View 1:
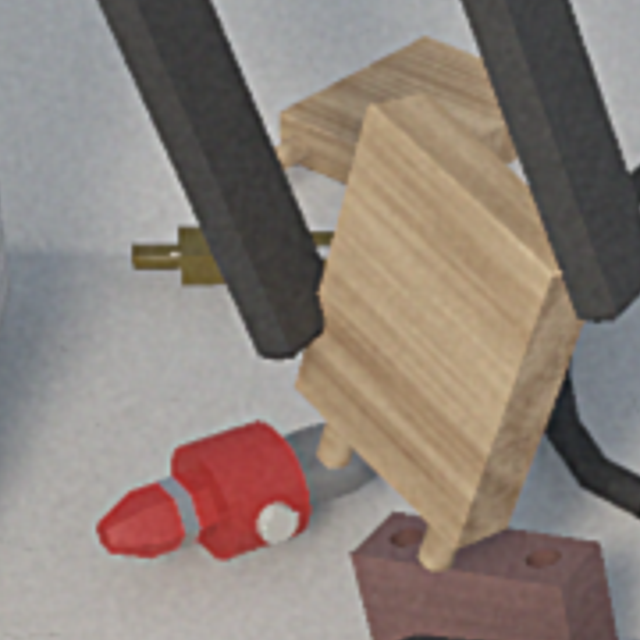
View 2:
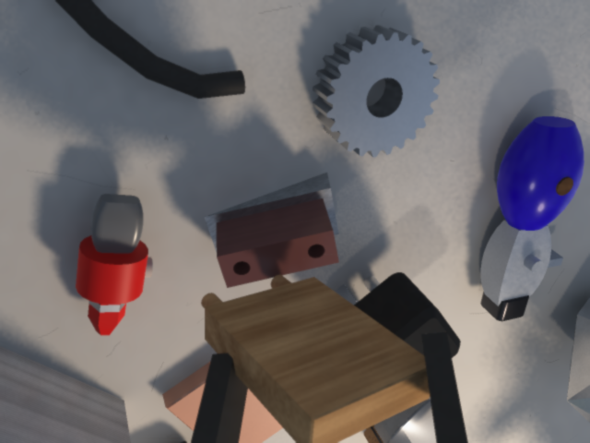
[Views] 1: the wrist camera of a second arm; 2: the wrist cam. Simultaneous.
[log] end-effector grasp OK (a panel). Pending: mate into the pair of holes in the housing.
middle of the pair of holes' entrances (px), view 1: (474, 547)
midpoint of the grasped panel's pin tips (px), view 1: (383, 510)
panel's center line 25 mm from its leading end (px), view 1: (427, 371)
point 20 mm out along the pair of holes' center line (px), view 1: (445, 417)
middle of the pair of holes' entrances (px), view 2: (279, 259)
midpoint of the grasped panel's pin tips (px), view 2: (243, 290)
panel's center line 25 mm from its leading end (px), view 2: (294, 335)
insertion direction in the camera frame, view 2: [-0.12, -0.54, 0.83]
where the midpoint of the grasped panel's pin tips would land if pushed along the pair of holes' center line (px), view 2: (242, 276)
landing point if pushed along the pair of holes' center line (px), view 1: (392, 548)
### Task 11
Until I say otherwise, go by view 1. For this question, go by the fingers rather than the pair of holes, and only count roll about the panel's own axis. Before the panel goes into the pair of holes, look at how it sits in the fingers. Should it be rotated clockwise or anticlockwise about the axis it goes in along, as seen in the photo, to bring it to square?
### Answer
It should be rotated anticlockwise.
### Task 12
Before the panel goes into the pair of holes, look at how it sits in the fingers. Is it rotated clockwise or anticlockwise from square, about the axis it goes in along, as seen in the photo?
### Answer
It's rotated clockwise from square.
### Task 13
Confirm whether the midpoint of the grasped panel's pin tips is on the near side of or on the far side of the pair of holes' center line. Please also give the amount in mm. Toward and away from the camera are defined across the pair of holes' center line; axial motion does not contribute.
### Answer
4.6 mm to the far side
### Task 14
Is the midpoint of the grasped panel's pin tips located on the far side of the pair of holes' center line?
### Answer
yes
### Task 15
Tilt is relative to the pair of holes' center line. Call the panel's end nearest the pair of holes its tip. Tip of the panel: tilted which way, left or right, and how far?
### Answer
23° to the left
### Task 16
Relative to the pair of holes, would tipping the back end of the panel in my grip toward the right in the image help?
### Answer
No
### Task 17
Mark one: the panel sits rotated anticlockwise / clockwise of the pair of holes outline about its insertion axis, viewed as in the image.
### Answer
clockwise
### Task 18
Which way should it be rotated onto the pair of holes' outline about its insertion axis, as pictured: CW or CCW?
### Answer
CCW
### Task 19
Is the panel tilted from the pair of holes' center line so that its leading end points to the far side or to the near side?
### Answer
far side
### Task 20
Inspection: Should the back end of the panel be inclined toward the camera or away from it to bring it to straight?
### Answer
The back end should be inclined 17° away from the camera.
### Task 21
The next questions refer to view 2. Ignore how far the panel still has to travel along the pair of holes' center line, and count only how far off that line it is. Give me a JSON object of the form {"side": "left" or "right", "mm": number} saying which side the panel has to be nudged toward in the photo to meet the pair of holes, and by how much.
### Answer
{"side": "right", "mm": 10.8}
